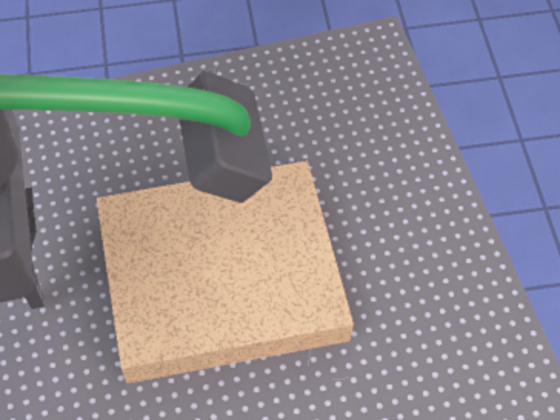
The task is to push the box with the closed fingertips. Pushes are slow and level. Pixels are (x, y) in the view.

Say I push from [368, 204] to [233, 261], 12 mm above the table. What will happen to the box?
It slides along with almost no turn.
